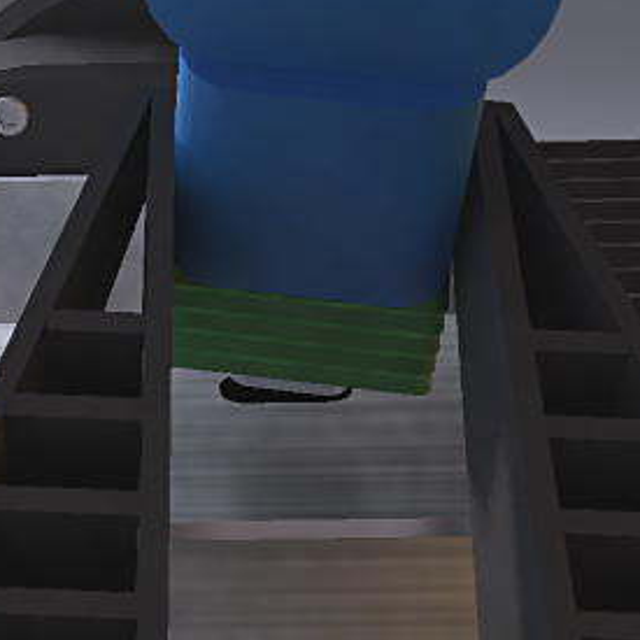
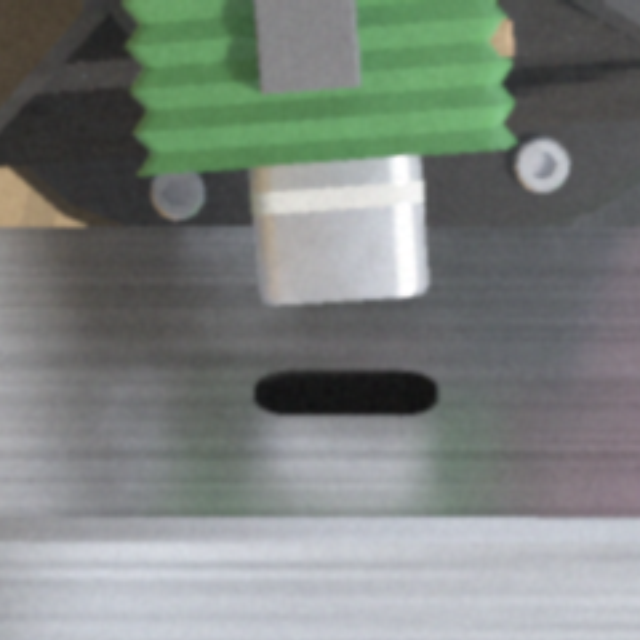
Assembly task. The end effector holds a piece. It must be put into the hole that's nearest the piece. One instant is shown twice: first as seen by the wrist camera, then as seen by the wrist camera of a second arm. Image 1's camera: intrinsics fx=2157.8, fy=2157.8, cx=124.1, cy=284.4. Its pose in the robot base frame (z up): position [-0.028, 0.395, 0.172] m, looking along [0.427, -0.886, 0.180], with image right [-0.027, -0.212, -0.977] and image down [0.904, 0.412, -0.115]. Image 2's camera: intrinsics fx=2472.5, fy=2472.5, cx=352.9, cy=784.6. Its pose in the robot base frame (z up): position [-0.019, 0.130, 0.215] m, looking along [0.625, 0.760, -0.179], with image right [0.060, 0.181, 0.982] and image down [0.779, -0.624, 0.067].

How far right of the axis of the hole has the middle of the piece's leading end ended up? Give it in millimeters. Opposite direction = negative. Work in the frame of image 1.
0
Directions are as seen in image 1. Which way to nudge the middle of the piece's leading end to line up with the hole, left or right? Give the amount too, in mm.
0 mm
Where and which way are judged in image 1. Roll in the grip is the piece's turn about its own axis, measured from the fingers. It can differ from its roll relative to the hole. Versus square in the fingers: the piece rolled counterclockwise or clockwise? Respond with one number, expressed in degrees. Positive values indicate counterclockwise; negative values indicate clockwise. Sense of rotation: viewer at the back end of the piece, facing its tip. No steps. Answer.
-5
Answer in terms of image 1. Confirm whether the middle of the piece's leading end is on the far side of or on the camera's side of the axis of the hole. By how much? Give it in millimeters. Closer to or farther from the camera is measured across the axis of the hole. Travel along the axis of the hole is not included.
camera's side, 4 mm
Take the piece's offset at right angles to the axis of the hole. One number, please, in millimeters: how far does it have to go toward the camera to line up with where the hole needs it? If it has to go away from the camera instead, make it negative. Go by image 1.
-4 mm
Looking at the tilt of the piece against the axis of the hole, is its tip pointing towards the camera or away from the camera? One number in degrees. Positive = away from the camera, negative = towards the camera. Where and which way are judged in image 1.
+24
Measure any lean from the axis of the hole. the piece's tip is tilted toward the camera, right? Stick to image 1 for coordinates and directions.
no
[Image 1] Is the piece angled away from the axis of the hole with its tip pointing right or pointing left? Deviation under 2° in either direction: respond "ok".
left
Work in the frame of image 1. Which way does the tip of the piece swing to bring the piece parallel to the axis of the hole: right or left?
right
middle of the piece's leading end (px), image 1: (289, 370)
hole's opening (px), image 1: (285, 387)
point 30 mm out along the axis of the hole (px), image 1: (283, 15)
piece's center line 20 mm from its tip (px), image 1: (314, 184)
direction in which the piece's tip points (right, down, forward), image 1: [-0.03, 0.66, 0.75]
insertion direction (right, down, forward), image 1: [0.04, 0.91, 0.41]
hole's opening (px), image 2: (346, 392)
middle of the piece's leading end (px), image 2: (344, 297)
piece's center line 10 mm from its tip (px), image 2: (330, 112)
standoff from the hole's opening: 4 mm
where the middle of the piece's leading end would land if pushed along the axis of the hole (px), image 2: (344, 354)
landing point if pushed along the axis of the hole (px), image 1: (289, 413)
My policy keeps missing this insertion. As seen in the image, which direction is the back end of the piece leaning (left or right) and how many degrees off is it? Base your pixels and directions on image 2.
Left, 4 degrees
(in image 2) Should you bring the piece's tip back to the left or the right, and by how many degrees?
The left, 4°
